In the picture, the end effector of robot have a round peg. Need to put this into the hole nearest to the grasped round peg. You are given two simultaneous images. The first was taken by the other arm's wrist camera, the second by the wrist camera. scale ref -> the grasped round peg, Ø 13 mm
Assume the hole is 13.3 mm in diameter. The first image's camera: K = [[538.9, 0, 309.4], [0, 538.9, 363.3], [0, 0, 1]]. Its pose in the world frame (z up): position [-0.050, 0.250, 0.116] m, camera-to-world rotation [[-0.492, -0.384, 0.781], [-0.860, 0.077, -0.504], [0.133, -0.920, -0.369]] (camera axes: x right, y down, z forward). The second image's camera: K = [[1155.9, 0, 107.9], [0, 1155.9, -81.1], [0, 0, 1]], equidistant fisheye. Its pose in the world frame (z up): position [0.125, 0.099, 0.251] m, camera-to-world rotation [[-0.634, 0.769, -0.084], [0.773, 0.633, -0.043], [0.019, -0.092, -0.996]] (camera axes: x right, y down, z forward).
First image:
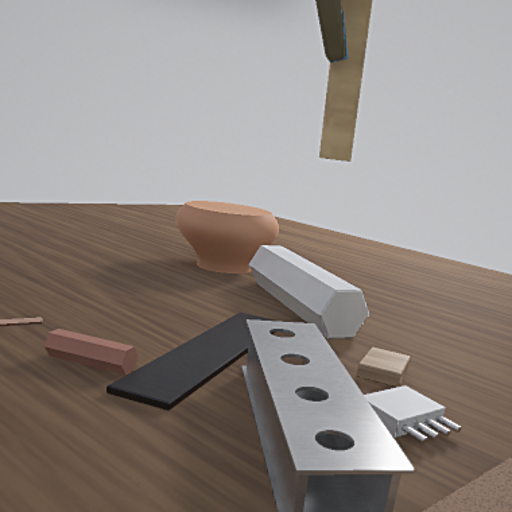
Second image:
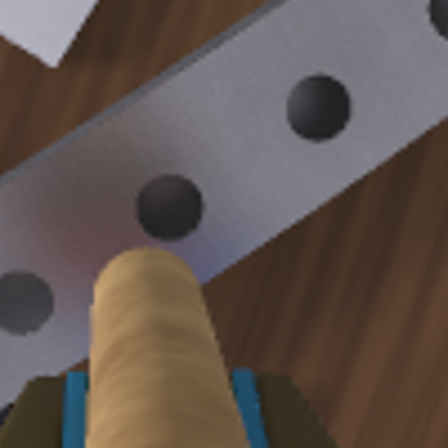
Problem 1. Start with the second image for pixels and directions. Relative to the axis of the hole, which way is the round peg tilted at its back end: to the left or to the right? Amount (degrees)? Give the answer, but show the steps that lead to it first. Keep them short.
Tip at (146, 298)
30 mm back along its center line: (157, 378)
If it were straight, that would be at (163, 370)
The difference has a component of 6.1 px to the left
At about 10.48 px/mm, that's 6.1 / 10.48 = 0.6 mm
Its back end leans asin(0.6 / 30) = 1° that way, so its tip points to the right
Answer: 1° left

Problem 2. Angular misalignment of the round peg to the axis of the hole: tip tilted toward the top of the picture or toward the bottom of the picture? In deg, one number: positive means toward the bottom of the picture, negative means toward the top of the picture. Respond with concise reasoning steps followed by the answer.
Tip at (146, 298)
30 mm back along its center line: (157, 378)
If it were straight, that would be at (163, 370)
The difference has a component of 7.2 px toward the bottom of the picture
At about 9.77 px/mm, that's 7.2 / 9.77 = 0.7 mm
Its back end leans asin(0.7 / 30) = 1° that way, so its tip points toward the top of the picture
Answer: -1

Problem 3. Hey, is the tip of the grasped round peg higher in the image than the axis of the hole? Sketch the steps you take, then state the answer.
Tip at (146, 298), hole at (170, 208)
Gap along the axis ≈ 84.8 mm
Pushed straight in, it lands at (123, 197)
Its miss has a component of 11.6 px toward the top of the picture
Scale that way ≈ 5.07 px/mm
Offset = 11.6 / 5.07 = 2.3 mm
Answer: yes
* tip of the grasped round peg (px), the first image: (334, 159)
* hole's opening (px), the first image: (295, 359)
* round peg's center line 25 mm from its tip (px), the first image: (343, 90)
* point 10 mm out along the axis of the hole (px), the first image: (298, 338)
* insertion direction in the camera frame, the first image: [-0.13, 0.92, 0.37]
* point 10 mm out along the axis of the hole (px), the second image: (174, 216)
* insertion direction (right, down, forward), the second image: [-0.02, 0.09, 1.00]
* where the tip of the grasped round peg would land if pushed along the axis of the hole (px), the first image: (307, 354)
